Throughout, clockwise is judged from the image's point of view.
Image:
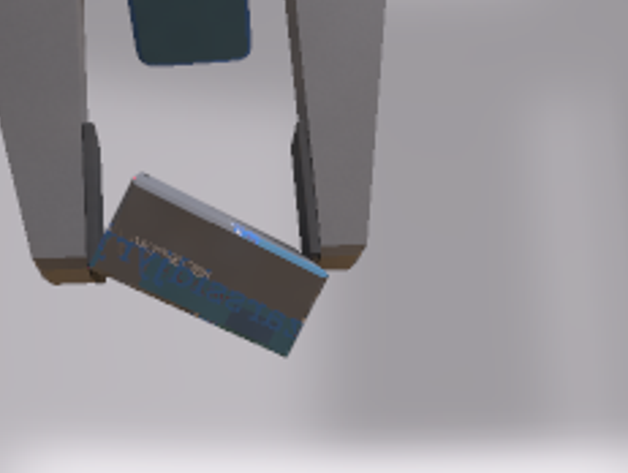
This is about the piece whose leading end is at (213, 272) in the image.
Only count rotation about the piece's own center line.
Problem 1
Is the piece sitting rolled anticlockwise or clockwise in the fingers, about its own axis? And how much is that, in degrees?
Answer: 29° clockwise
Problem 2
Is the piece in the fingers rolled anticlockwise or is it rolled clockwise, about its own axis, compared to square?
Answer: clockwise
